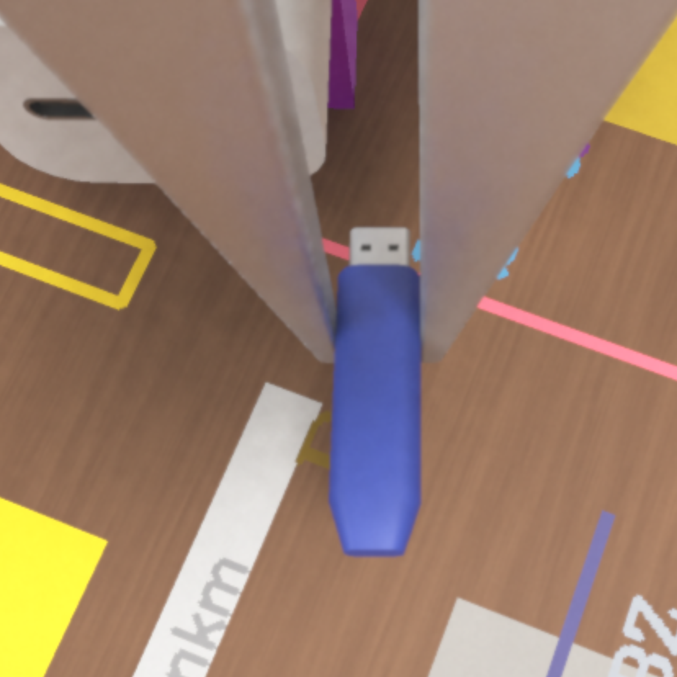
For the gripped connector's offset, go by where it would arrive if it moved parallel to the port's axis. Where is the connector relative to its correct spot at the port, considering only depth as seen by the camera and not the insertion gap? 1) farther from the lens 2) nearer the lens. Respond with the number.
1
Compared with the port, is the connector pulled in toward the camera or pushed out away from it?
Pushed out
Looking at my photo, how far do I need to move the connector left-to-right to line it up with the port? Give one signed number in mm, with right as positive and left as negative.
-39.5 mm
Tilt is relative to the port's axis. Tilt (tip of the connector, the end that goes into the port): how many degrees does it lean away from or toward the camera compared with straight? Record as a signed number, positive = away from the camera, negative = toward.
7°
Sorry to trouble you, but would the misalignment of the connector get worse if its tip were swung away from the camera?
Yes
